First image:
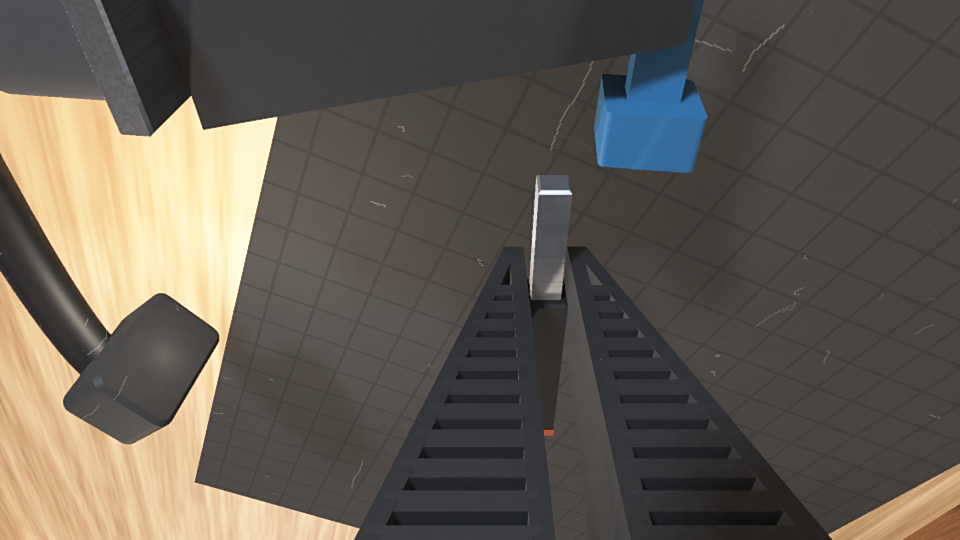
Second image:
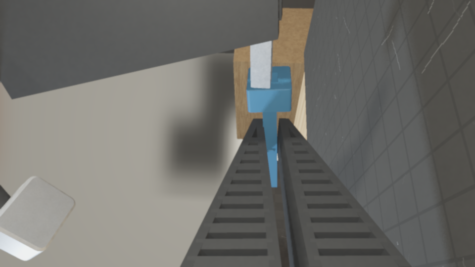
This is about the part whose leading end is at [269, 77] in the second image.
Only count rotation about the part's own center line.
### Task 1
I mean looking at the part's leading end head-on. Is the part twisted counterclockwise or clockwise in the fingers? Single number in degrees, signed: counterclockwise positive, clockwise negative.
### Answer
-4
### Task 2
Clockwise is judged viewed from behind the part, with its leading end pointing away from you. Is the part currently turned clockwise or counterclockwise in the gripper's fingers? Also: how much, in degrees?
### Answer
4 deg counterclockwise
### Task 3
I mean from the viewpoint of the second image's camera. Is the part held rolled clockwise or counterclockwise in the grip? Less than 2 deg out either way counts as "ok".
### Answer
clockwise
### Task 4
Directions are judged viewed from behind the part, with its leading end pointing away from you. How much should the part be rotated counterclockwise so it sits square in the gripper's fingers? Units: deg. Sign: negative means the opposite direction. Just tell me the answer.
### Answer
-4
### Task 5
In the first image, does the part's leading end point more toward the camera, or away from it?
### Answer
away
